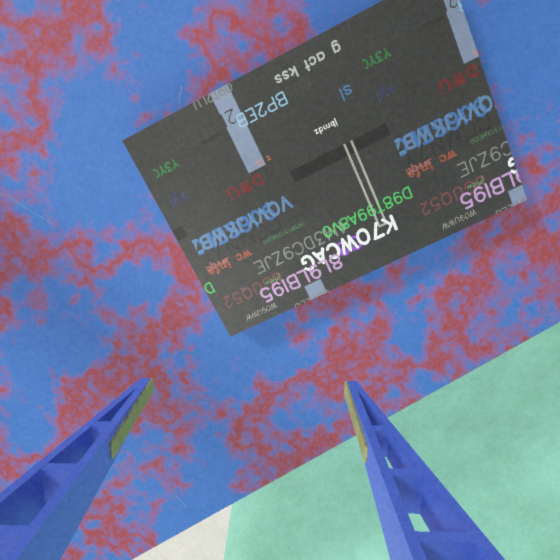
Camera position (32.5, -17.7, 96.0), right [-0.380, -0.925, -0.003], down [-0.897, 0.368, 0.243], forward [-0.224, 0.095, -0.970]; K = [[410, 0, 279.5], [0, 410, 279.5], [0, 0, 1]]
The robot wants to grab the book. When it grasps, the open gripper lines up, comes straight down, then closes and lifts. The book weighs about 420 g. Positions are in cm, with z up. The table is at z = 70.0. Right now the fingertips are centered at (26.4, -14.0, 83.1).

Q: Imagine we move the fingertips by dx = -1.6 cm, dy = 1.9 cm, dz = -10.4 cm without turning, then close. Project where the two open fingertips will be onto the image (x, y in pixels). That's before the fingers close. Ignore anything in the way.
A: (190, 333) and (299, 334)

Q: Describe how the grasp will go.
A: The fingers miss it, and close on air.

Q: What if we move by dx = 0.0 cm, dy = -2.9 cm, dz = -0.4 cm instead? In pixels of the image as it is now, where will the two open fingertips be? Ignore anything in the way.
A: (230, 351) and (419, 354)

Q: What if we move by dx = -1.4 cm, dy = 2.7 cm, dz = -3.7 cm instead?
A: (139, 390) and (286, 392)

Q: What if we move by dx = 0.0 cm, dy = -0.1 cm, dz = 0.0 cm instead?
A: (156, 383) and (347, 386)

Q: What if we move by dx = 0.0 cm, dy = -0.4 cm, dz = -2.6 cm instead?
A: (181, 350) and (343, 352)

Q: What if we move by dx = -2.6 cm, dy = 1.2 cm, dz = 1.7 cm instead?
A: (140, 490) and (343, 493)

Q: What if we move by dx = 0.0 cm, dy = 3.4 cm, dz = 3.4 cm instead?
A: (4, 489) and (246, 492)

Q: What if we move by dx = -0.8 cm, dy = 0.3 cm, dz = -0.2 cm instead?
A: (156, 403) and (342, 406)

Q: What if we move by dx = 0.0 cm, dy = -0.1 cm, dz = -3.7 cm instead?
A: (182, 341) and (334, 343)
